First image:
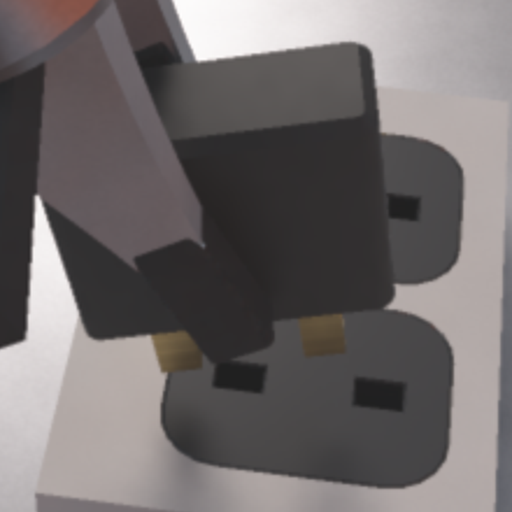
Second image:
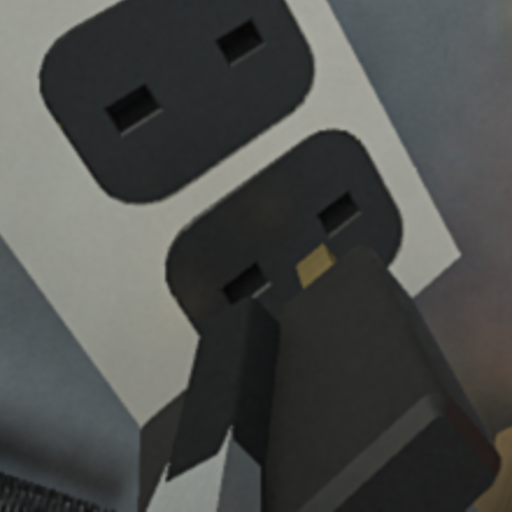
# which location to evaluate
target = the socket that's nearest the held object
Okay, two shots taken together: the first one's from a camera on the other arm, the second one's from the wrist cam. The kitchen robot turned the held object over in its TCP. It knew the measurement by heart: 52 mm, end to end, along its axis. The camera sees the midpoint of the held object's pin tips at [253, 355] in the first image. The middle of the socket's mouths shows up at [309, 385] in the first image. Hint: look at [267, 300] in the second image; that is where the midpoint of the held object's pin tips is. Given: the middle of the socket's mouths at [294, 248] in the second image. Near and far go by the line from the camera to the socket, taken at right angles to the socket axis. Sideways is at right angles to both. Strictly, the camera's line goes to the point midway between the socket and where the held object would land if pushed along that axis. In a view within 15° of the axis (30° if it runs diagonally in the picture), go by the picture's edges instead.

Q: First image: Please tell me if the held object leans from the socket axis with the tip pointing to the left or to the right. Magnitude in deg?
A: right, 11°

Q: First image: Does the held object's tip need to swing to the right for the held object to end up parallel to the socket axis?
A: no

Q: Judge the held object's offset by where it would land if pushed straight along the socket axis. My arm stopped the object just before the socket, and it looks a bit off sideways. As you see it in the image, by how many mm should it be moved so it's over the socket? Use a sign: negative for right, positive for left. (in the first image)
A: -9.2 mm

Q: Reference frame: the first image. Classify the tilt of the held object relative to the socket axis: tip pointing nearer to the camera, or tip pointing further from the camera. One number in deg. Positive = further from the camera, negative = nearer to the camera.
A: 2

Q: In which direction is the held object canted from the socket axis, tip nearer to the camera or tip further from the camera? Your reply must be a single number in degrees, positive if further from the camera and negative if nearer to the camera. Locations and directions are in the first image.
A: 2

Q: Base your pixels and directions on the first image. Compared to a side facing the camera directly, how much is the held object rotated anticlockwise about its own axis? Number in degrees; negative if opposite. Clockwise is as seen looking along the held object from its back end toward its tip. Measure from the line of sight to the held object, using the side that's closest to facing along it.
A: -7

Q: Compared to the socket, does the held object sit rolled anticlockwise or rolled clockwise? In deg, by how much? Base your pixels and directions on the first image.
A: anticlockwise, 9°
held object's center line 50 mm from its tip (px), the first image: [201, 110]
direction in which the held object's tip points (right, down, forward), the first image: [0.15, 0.57, 0.81]
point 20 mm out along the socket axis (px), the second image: [332, 294]
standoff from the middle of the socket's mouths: 6.8 mm
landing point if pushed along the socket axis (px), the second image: [257, 284]
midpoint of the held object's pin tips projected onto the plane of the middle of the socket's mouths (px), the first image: [250, 382]
